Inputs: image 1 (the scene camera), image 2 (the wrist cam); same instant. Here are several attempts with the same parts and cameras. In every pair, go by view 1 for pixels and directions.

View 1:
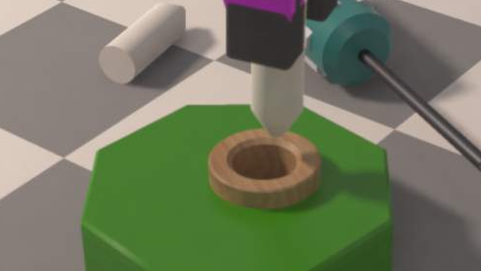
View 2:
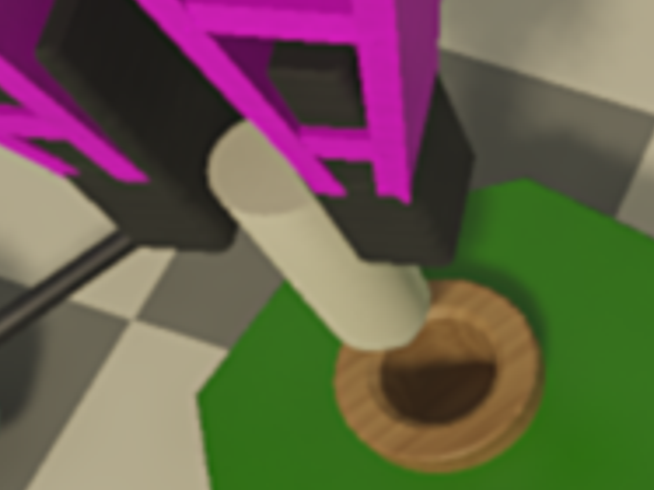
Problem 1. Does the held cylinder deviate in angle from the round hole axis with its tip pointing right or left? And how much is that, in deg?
left, 1.7°

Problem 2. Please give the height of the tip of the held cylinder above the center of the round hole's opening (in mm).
5.4 mm

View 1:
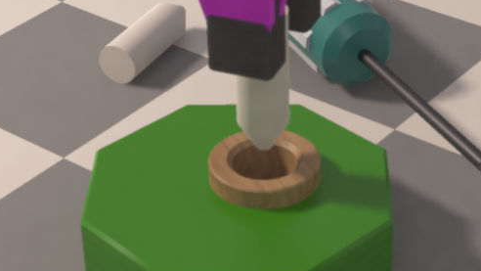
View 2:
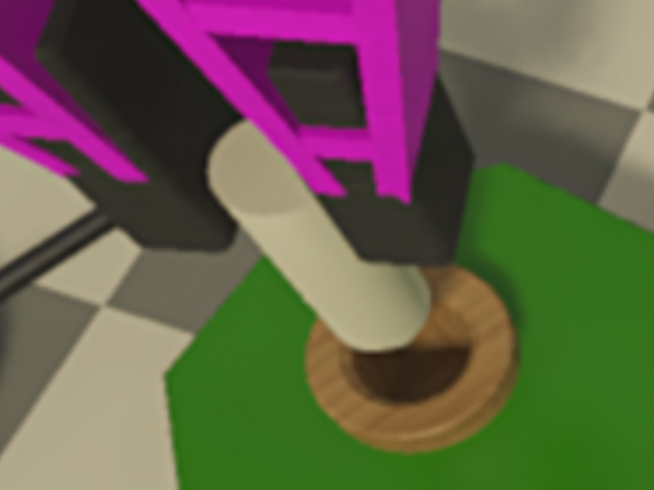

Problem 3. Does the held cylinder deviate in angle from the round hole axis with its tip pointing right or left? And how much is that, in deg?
0.0°

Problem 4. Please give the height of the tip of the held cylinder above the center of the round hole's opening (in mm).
3.3 mm

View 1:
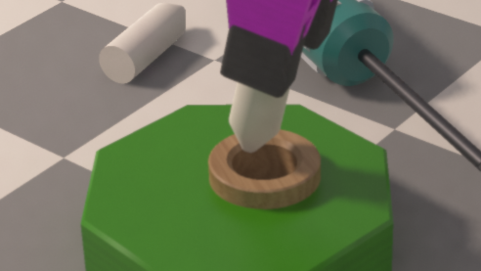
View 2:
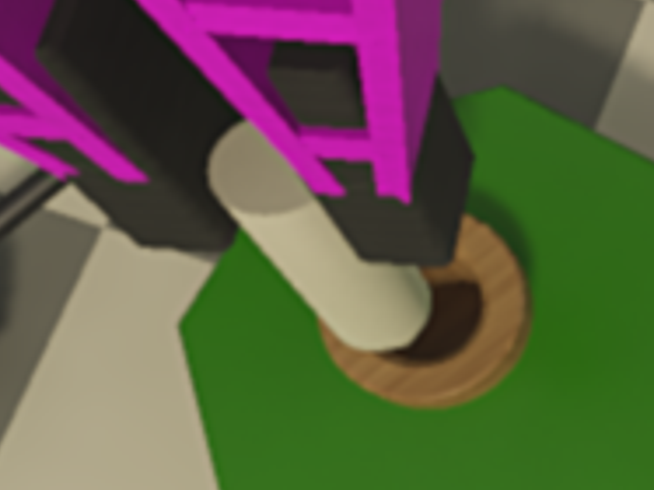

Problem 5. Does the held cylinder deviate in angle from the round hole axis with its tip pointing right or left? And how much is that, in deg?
left, 11.7°

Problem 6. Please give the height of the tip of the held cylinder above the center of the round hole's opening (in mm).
0.8 mm

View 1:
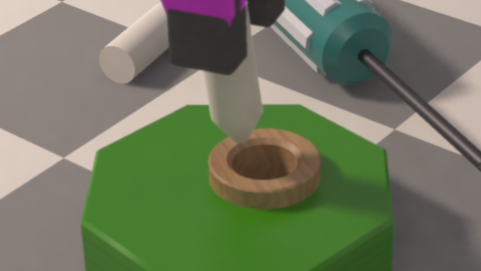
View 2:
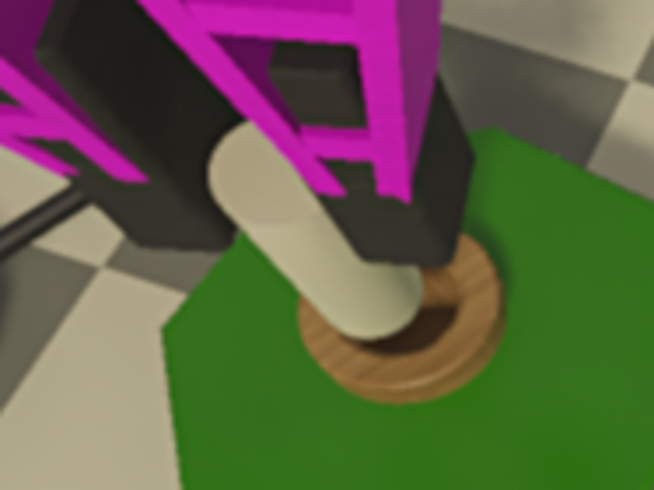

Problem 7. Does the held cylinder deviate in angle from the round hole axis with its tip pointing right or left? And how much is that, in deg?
right, 5.9°

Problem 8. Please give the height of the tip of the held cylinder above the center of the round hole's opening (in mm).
4.9 mm
